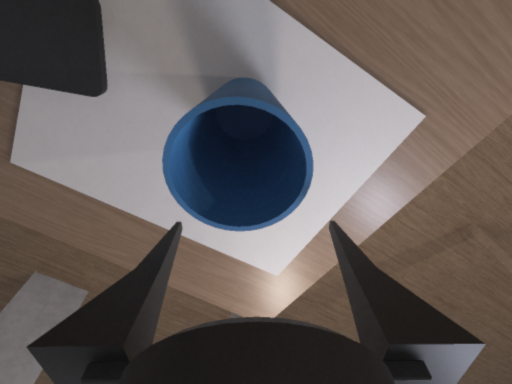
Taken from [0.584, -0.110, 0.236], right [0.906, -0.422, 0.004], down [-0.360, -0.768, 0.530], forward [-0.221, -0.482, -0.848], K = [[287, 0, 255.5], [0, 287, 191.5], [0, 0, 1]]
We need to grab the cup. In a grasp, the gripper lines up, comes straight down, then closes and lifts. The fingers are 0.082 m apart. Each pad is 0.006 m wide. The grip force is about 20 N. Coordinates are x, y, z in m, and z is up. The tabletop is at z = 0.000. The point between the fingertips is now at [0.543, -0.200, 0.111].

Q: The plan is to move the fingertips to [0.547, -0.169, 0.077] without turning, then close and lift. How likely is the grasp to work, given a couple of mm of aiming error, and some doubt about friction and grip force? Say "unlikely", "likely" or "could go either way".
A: likely

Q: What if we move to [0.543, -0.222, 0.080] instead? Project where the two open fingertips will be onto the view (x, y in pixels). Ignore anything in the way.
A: [208, 219] and [328, 218]

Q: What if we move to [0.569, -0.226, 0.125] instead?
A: [244, 258] and [396, 257]

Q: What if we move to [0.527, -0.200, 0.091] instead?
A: [167, 213] and [297, 212]

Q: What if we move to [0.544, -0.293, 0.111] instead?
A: [255, 316] and [370, 316]

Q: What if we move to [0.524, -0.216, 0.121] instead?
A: [164, 266] and [309, 265]

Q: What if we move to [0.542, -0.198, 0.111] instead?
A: [178, 222] and [326, 221]

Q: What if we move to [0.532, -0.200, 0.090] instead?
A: [174, 209] and [305, 209]

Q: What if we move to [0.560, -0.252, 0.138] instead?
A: [250, 312] and [399, 311]
